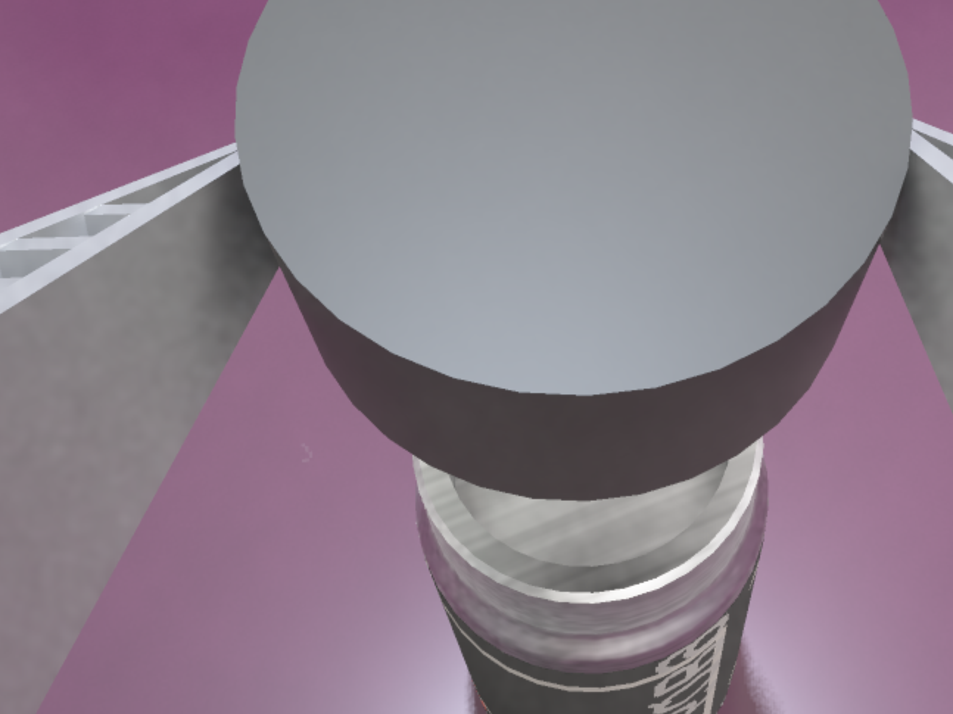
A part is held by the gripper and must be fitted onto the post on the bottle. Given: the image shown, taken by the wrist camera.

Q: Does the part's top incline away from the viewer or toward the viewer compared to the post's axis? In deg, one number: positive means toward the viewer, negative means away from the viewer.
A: 6

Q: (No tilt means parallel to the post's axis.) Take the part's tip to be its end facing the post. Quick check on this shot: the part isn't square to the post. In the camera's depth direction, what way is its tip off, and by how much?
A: Away from the camera, 6°

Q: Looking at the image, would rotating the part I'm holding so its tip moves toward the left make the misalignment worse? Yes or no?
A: Yes

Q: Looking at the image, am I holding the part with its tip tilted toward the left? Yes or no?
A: Yes

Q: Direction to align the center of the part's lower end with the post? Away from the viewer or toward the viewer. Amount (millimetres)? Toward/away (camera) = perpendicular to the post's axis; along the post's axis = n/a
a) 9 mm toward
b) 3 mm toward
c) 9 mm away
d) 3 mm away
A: d

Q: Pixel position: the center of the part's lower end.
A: [577, 231]

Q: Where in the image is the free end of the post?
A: [587, 424]

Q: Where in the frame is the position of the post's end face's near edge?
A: [599, 592]

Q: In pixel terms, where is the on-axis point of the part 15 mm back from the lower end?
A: [577, 136]

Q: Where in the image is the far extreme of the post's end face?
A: [577, 283]

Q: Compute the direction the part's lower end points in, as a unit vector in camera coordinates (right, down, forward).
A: [-0.03, 0.52, 0.85]

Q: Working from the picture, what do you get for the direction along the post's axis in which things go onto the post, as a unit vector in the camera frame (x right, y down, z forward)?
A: [0.01, 0.61, 0.79]

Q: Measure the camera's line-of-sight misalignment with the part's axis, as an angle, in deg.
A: 30°

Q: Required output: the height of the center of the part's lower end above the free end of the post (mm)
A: 45 mm

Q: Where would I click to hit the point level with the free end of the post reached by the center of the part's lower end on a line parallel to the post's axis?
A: [592, 450]

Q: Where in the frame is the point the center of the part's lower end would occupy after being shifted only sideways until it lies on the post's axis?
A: [571, 200]
